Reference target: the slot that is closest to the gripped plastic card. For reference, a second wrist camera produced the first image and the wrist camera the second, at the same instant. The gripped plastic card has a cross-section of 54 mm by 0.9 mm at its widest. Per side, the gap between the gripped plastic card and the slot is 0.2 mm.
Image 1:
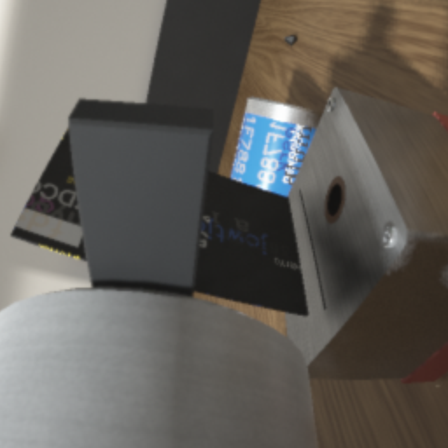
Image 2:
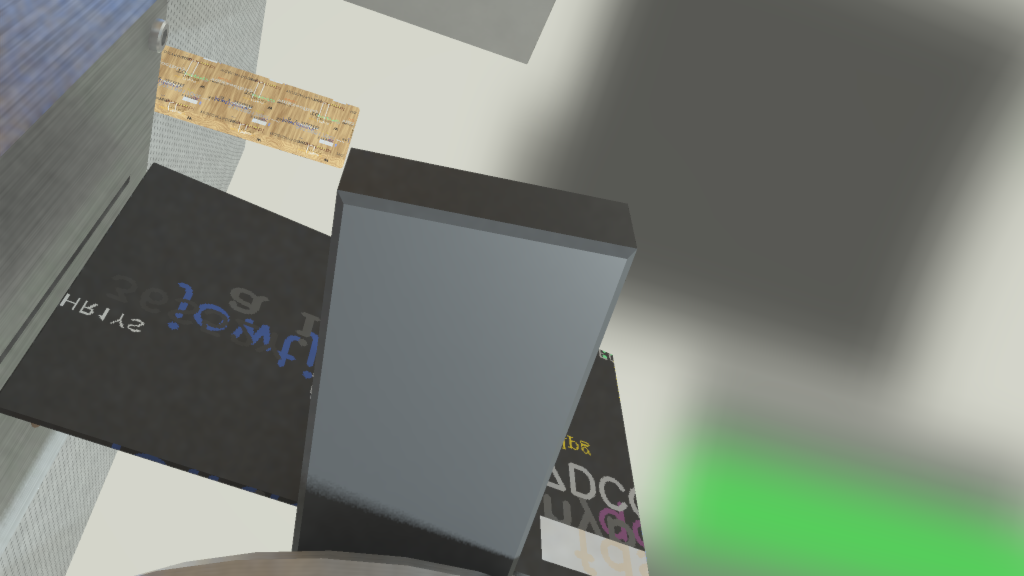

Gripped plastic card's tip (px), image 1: [297, 249]
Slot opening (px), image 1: [311, 242]
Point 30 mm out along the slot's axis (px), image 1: [224, 228]
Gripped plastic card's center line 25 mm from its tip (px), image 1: [229, 230]
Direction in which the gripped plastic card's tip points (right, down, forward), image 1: [0.93, 0.31, 0.21]
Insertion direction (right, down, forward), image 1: [0.97, 0.19, 0.13]
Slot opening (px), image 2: [58, 277]
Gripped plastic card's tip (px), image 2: [86, 262]
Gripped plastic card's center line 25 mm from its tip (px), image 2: [268, 330]
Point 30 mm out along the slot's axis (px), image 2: [281, 335]
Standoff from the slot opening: 3.4 mm
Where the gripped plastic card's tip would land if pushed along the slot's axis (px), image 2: [59, 255]
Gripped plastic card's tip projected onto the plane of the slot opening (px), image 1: [307, 251]
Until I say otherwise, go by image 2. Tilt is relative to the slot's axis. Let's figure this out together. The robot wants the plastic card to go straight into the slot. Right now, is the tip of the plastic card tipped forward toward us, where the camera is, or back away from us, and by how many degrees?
Forward toward us, 6 degrees.
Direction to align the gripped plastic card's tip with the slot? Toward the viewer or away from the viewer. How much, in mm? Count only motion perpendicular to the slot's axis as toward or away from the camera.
Away, 3.0 mm
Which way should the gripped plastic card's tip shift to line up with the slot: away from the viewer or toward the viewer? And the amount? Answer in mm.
Away, 3.0 mm
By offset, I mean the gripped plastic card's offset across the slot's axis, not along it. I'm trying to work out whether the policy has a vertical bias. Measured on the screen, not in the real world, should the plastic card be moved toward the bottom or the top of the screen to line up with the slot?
Bottom
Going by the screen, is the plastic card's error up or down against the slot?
The error is up on the screen.
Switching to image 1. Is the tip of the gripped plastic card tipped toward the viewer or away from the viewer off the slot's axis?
Away
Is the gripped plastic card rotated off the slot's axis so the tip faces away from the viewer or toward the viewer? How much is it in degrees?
Away, 6°
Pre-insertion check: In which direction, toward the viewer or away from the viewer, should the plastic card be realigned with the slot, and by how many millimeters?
Toward the viewer, 2.7 mm
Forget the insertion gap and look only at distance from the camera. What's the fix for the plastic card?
Move it toward the camera.
